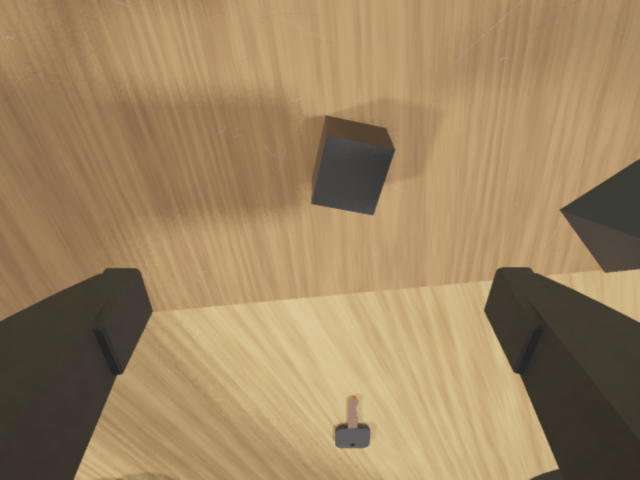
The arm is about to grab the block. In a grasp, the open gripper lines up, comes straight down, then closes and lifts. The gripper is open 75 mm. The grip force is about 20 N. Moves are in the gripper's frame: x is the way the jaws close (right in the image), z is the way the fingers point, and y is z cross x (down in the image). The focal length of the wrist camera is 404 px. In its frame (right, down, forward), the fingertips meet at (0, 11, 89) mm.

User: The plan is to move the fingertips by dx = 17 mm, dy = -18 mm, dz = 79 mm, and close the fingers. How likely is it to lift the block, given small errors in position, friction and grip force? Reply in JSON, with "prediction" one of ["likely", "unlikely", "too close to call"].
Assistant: {"prediction": "unlikely"}

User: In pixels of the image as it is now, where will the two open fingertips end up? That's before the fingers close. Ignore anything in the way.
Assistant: (261, 105) and (471, 105)

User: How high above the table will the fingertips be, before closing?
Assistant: 10 mm

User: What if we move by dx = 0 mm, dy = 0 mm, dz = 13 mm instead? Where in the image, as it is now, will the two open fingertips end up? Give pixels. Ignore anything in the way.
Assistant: (165, 256) and (470, 256)

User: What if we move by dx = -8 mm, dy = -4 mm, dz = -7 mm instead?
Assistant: (92, 298) and (464, 297)
